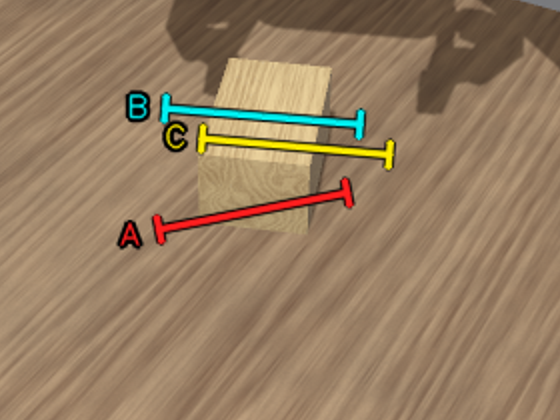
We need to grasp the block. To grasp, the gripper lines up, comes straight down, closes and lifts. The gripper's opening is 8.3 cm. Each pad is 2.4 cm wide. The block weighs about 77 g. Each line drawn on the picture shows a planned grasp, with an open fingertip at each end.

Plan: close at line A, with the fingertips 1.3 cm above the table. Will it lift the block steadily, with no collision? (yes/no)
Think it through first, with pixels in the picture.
Open fingertips: (159, 229) and (347, 192)
Way in: clear.
The fingers overlap it by 2.4 cm from their tips.
They meet a corner or a slope.
That's too steep for friction to hold.
Answer: no
